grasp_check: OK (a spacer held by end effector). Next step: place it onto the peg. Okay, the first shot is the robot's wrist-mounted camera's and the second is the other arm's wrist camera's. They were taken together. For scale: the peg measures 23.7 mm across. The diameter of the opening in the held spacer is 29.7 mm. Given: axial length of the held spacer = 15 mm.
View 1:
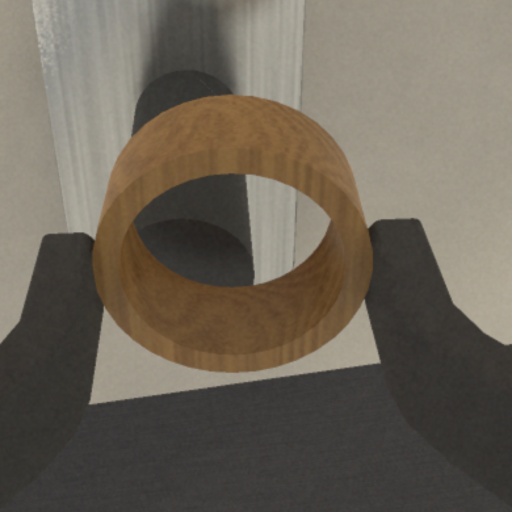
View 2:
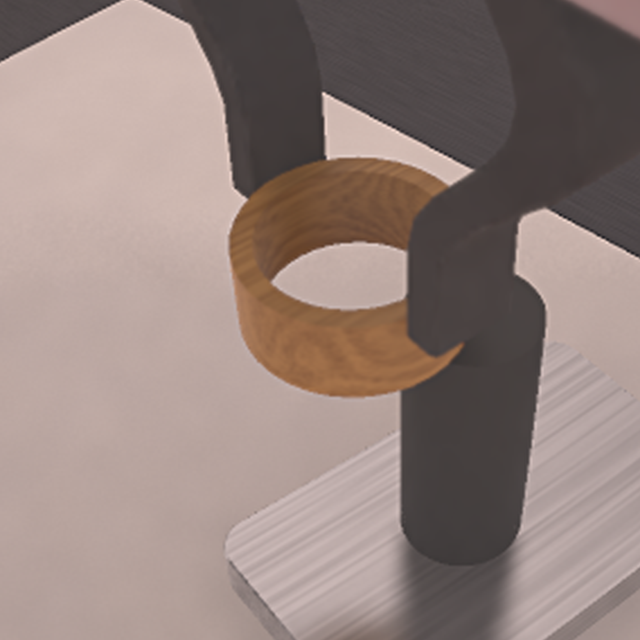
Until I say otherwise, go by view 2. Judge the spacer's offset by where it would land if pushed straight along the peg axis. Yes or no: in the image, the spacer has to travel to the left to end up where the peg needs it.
No

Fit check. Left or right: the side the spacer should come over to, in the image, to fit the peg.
Right

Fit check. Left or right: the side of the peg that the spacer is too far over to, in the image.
Left

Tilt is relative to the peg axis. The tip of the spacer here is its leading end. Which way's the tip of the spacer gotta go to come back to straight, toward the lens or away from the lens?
Toward

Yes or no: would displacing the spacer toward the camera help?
No

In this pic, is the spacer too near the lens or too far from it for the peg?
Too near
